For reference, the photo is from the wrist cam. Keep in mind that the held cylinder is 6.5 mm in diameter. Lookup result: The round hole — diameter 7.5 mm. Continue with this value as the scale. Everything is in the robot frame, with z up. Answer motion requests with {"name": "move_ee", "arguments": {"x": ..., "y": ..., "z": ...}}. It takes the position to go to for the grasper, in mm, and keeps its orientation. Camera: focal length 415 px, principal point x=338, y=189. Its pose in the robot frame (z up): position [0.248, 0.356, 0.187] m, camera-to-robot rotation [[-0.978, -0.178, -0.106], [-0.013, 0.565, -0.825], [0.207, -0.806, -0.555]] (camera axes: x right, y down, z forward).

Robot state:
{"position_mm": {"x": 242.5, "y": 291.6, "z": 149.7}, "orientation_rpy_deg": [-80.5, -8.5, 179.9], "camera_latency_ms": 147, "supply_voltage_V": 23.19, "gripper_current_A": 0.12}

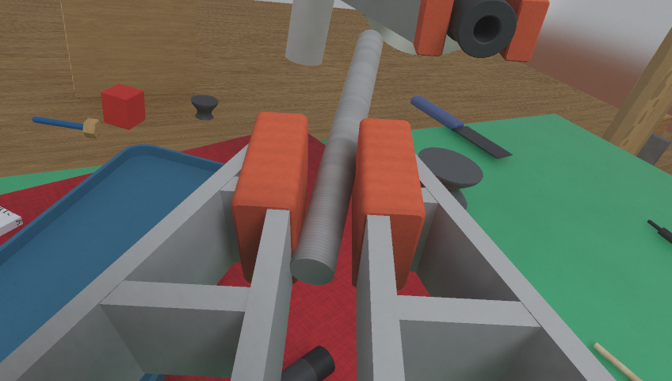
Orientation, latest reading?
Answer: [-80.5, -8.5, 179.9]
